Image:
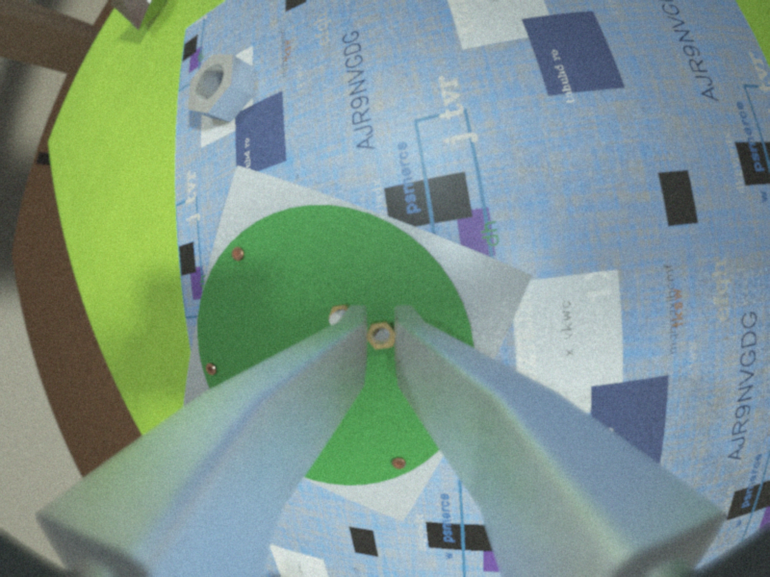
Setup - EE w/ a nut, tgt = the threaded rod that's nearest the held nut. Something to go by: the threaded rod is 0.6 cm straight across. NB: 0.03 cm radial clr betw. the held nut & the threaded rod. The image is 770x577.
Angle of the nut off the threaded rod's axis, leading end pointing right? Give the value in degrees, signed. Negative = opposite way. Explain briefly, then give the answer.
Leading end at (380, 332)
10 mm back along its center line: (380, 339)
If it were straight, that would be at (375, 339)
The difference has a component of 5.7 px right
At about 2.76 px/mm, that's 5.7 / 2.76 = 2.1 mm
Its tail end leans asin(2.1 / 10) = 12° that way, so its leading end points left
Answer: -12
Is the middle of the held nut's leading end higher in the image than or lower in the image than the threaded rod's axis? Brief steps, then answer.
Leading end at (380, 332), threaded rod at (380, 340)
Gap along the axis ≈ 3.1 mm
Pushed straight on, it lands at (382, 330)
Its miss has a component of 10.0 px toward the top of the picture
Scale that way ≈ 2.46 px/mm
Offset = 10.0 / 2.46 = 4.1 mm
Answer: higher
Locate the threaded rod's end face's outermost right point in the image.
(388, 340)
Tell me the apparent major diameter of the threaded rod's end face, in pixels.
15 px
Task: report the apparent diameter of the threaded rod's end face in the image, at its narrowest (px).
14 px
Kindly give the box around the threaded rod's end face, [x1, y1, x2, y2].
[373, 333, 388, 347]
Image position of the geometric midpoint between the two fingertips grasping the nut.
(380, 333)
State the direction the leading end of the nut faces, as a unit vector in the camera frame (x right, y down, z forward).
[0.00, -0.14, 0.99]
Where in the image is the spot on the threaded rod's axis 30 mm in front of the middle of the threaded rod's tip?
(361, 366)
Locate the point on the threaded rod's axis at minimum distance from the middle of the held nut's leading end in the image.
(379, 342)
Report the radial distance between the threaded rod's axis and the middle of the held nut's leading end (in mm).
4.1 mm
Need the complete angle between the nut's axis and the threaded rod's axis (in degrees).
12°
